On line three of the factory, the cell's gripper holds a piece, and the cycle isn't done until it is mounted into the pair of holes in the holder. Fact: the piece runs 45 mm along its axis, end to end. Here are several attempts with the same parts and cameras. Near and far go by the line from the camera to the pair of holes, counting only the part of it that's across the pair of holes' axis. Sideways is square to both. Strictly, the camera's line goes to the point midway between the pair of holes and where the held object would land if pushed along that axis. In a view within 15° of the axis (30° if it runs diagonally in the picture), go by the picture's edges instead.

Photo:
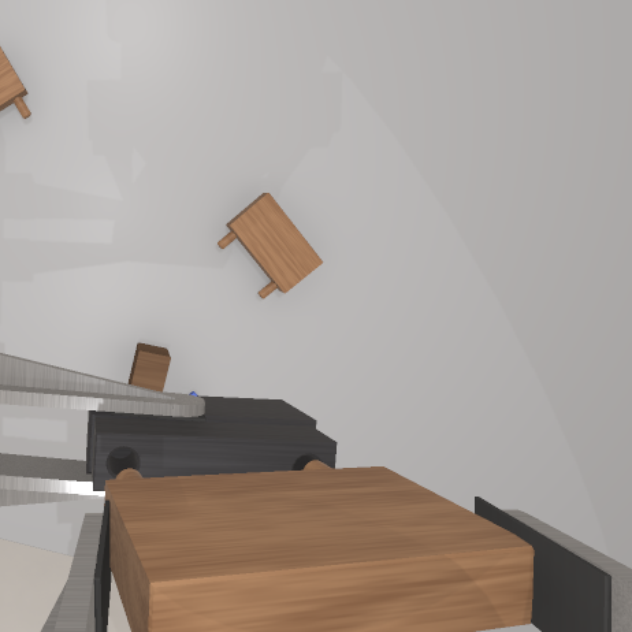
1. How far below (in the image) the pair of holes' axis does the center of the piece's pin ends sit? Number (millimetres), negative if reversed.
0.0

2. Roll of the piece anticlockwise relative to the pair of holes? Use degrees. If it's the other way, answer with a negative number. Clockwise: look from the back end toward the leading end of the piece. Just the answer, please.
1

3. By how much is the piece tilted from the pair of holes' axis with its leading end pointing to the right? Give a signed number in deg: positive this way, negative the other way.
-8

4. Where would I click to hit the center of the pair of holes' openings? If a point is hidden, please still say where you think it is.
[216, 466]

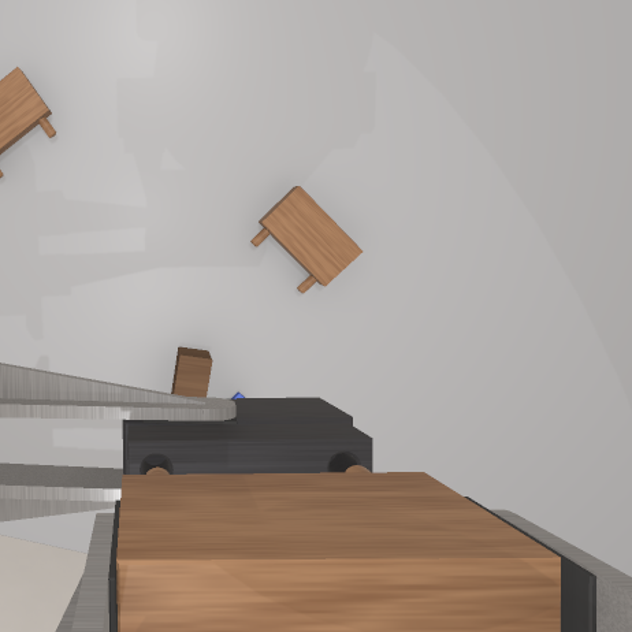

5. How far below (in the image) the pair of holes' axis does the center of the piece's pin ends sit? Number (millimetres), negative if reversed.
0.0

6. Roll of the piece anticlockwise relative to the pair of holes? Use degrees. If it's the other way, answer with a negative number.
0

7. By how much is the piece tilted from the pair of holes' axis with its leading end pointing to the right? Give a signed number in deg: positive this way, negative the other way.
0

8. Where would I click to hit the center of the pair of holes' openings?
[250, 468]

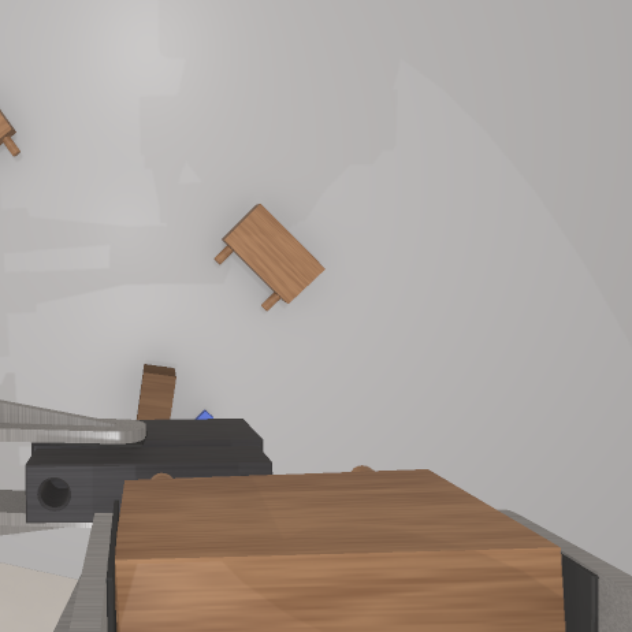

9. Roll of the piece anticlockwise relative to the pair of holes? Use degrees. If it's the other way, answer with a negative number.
2

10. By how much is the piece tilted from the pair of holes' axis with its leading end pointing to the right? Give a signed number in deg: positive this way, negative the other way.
2

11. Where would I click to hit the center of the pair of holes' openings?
[148, 493]

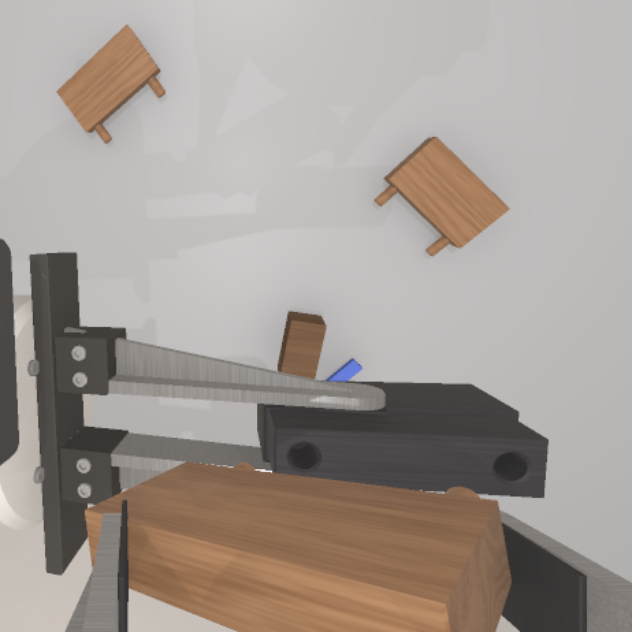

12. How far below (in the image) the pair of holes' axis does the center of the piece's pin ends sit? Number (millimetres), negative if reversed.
-0.1

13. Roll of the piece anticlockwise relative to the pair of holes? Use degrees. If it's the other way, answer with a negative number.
11

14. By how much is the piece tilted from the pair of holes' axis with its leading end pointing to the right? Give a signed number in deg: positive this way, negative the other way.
34

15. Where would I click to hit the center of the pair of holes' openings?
[404, 462]

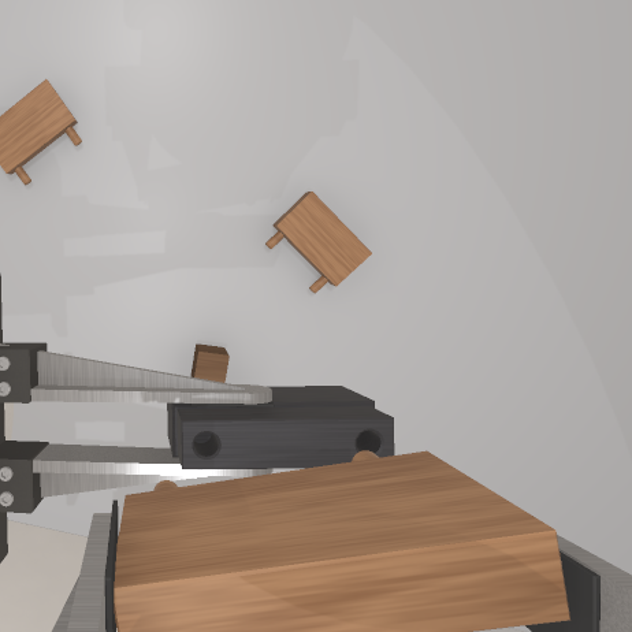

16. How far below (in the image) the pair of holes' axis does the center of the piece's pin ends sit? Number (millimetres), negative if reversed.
0.0

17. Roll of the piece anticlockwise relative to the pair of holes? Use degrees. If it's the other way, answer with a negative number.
9

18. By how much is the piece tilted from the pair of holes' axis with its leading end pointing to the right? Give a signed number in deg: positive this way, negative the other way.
3

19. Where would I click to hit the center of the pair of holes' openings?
[287, 444]
